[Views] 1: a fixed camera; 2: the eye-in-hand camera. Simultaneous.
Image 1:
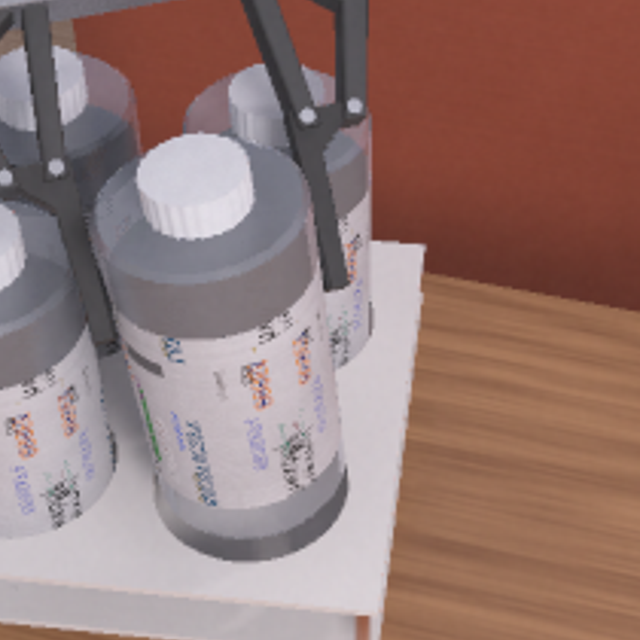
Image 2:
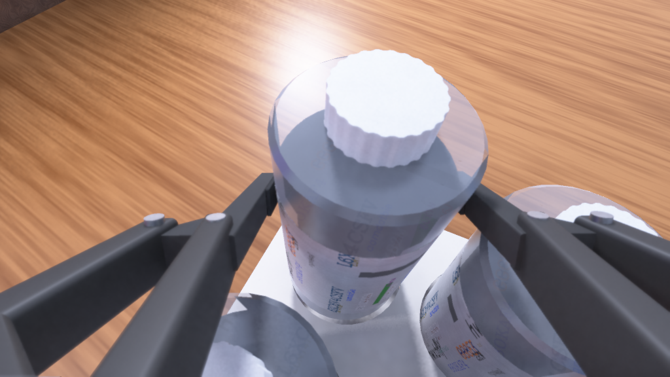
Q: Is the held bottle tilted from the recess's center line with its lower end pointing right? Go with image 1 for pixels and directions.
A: yes
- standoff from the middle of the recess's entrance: 6.8 mm
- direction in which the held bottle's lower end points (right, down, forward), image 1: [0.09, 0.68, 0.73]
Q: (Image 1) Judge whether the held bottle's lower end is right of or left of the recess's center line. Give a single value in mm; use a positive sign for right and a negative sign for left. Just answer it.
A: +1.1
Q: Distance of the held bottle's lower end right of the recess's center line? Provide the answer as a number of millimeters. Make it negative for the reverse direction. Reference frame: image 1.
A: +1.1
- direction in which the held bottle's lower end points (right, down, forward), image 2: [-0.06, 0.52, 0.85]
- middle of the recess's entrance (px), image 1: [250, 482]
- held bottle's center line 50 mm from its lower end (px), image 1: [232, 367]
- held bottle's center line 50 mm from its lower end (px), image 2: [353, 226]
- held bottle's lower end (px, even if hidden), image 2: [343, 263]
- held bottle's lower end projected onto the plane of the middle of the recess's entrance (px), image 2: [343, 267]
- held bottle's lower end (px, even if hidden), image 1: [253, 467]
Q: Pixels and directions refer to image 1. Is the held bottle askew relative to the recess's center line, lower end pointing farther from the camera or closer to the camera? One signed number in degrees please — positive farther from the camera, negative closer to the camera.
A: 0
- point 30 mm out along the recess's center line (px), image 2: [346, 245]
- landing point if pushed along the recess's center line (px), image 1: [254, 479]
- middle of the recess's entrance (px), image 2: [345, 265]
